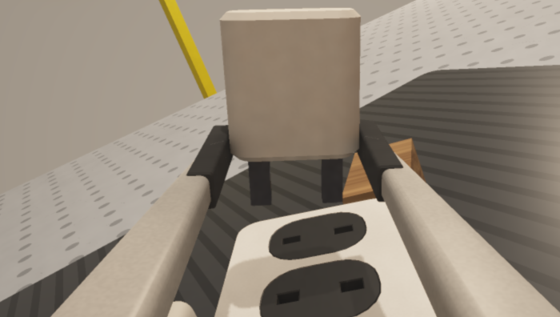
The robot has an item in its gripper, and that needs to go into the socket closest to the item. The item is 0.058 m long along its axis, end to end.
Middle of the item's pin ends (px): (296, 202)
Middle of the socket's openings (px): (319, 291)
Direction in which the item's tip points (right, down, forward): [0.02, 0.95, 0.32]
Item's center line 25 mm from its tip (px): (294, 125)

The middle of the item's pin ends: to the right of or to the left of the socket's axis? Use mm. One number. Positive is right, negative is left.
-0.2

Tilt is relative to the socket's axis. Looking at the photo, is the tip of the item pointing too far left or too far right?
It's pointing too far left.
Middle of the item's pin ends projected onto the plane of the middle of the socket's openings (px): (319, 291)
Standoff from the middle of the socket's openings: 33.7 mm

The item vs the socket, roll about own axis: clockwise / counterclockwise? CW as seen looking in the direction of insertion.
Counterclockwise

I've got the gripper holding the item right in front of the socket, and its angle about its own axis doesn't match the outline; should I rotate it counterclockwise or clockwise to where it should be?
Rotate it 2° clockwise.
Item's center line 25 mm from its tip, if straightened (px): (278, 127)
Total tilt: 11 degrees
